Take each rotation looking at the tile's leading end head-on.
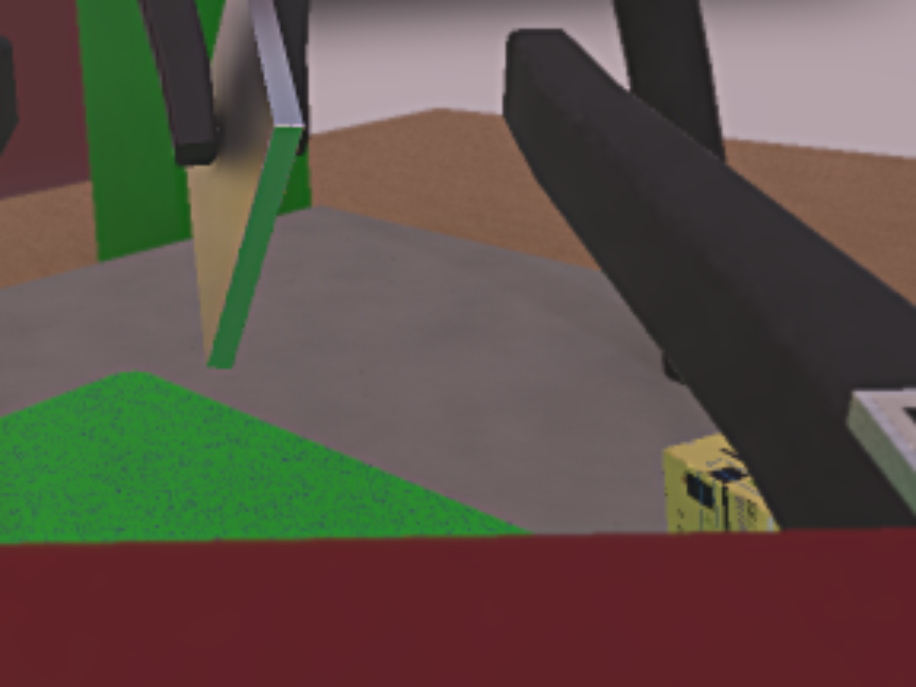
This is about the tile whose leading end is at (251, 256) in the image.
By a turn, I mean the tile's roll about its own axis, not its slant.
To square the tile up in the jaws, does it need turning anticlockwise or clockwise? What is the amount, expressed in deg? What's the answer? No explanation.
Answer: Anticlockwise, 13 deg

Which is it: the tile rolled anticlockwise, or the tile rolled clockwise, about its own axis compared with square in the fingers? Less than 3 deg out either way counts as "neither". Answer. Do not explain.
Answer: Clockwise
